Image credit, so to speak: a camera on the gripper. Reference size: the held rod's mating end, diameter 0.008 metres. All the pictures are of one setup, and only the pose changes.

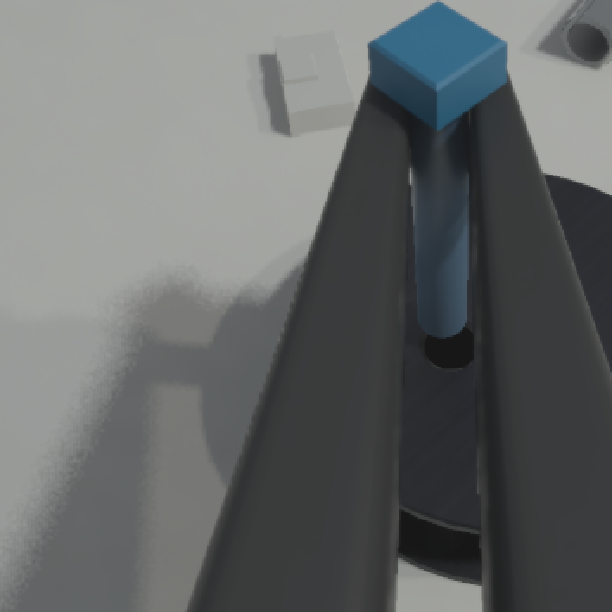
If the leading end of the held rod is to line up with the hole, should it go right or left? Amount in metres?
0.0014 m right
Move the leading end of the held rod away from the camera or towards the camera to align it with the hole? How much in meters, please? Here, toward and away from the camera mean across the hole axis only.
0.0021 m towards
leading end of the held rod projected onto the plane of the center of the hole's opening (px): (442, 332)

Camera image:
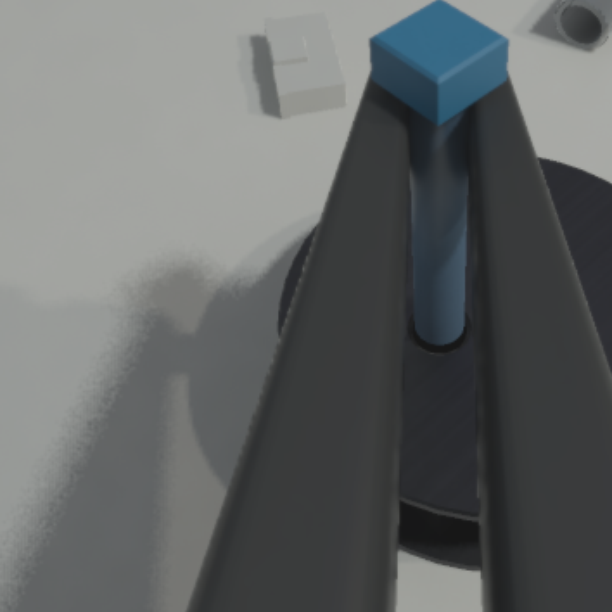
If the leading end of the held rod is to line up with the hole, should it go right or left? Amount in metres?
0.0000 m
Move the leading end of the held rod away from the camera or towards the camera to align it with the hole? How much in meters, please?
0.0002 m away
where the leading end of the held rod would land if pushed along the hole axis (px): (439, 328)
